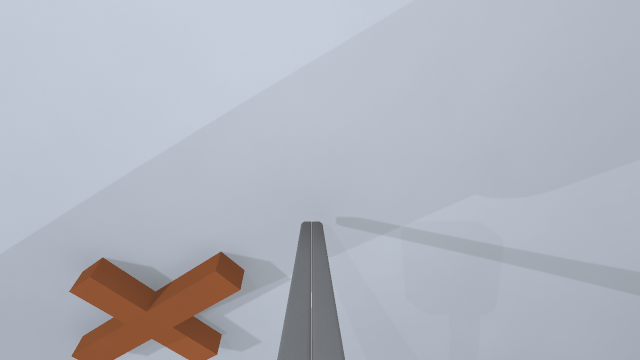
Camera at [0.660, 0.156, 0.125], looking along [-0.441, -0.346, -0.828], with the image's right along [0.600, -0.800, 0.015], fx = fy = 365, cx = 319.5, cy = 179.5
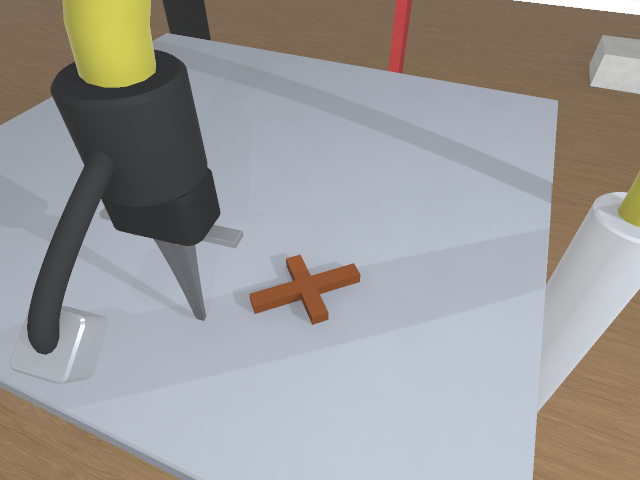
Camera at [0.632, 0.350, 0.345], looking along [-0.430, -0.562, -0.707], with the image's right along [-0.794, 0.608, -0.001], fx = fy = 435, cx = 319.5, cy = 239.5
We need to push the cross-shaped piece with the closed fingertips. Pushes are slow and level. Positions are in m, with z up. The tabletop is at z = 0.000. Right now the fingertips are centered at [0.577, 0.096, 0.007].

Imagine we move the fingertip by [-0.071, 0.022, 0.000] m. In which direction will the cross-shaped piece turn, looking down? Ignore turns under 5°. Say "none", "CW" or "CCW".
none

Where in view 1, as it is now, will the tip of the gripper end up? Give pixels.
[190, 294]

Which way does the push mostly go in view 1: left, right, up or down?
left

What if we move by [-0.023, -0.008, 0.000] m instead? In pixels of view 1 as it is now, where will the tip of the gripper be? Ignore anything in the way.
[295, 263]

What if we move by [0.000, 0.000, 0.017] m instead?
[311, 253]

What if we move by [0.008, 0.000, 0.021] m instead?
[324, 249]
